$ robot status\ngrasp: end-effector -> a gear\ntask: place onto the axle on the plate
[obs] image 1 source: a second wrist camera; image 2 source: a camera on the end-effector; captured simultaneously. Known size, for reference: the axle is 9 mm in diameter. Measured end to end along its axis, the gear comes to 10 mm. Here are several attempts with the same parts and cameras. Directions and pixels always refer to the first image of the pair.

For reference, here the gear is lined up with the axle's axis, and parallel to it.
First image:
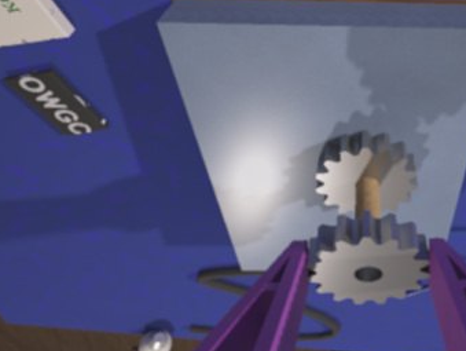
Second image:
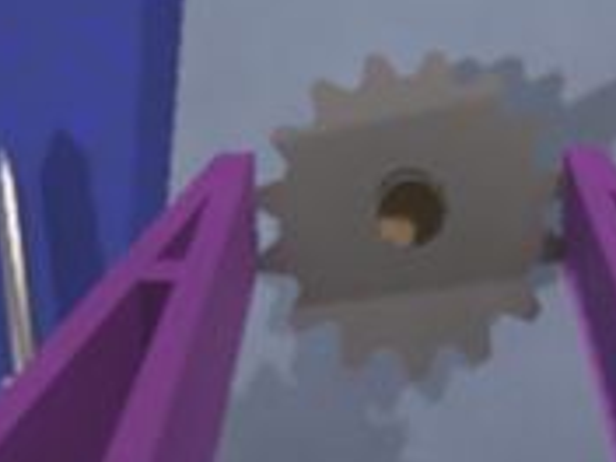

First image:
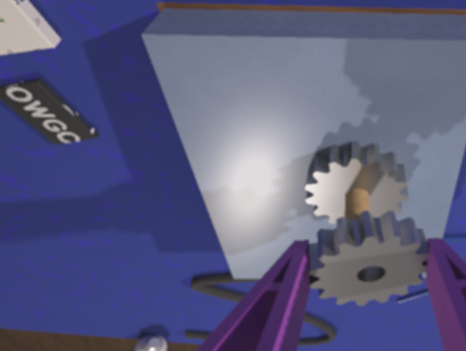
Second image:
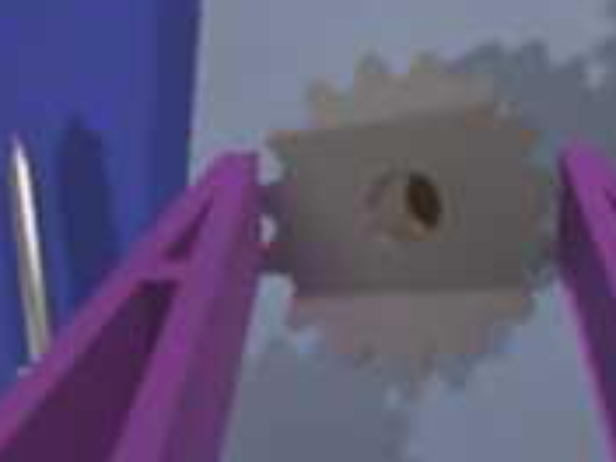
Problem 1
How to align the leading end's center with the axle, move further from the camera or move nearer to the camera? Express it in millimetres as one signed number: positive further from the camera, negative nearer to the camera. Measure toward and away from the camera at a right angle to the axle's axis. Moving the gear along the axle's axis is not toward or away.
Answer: 2
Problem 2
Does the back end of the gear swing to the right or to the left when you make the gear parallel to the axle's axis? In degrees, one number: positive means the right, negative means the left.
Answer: -7
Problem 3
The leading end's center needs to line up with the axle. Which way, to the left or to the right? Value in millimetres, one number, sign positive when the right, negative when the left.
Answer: -4
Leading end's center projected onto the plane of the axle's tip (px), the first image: (366,236)

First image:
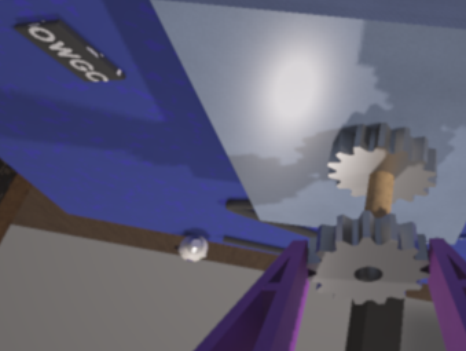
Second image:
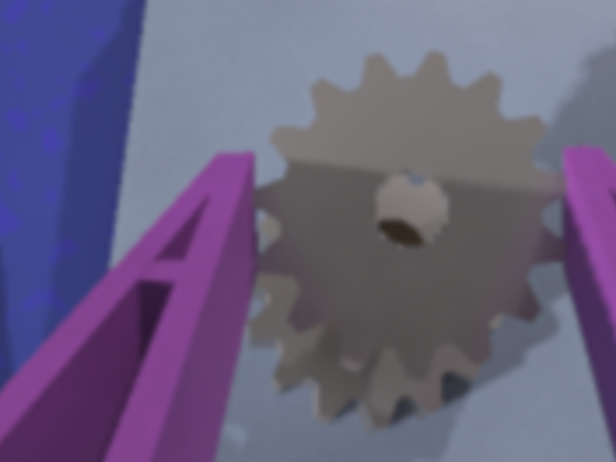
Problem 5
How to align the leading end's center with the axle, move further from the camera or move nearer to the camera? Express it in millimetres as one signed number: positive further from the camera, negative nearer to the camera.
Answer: -4
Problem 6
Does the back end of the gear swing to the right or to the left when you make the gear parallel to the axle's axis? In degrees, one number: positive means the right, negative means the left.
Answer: -7
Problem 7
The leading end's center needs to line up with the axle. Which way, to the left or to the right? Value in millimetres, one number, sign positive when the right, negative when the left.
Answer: 1
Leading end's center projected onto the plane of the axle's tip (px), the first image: (370,233)

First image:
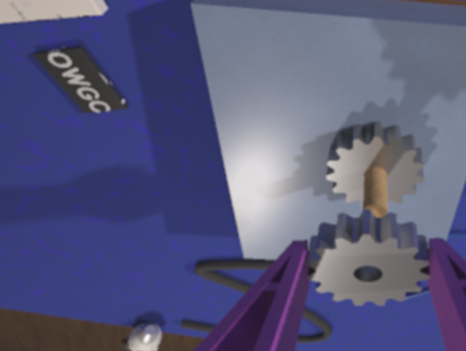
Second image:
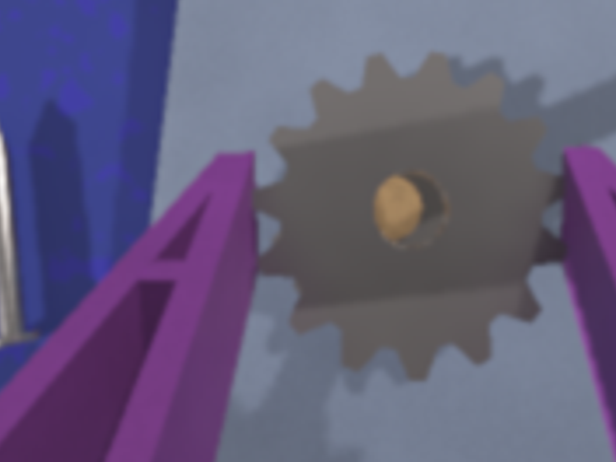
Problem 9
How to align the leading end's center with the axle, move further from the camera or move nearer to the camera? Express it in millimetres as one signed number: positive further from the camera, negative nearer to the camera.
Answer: 0
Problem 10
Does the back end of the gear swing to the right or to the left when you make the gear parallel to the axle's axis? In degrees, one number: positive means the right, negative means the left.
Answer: 0
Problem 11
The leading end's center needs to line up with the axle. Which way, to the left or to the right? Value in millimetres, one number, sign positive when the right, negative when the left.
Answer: 2
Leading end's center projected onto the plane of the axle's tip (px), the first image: (369,212)

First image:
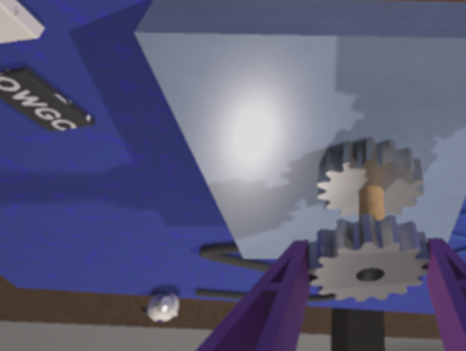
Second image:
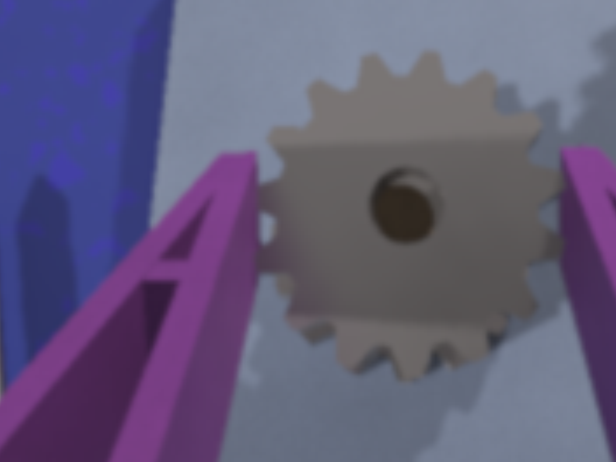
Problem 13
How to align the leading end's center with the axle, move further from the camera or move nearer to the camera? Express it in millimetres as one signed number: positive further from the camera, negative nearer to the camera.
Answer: 0
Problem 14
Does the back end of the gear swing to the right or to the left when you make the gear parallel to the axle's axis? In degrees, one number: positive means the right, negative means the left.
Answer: -4
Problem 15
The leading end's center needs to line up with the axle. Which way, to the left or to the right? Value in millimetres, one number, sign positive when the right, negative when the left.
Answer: 1
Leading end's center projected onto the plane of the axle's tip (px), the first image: (367,242)

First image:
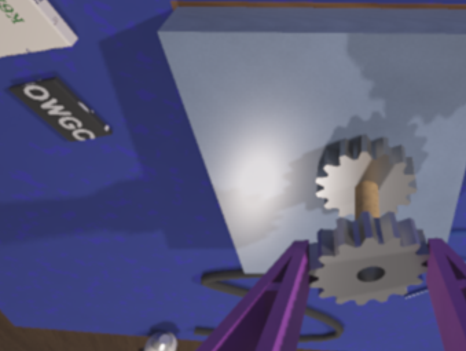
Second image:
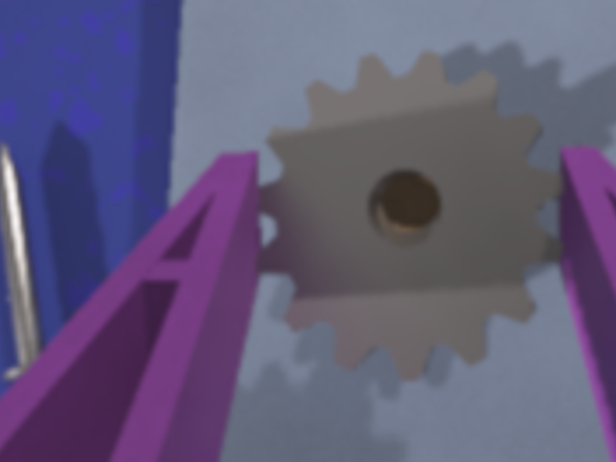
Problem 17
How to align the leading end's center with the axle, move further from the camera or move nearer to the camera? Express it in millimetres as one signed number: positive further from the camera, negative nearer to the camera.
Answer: 2
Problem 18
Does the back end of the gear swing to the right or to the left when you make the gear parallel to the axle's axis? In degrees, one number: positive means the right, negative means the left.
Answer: -7
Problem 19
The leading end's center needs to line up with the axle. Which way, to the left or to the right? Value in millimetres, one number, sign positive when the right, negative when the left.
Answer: 0
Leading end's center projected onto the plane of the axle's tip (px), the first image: (366,226)
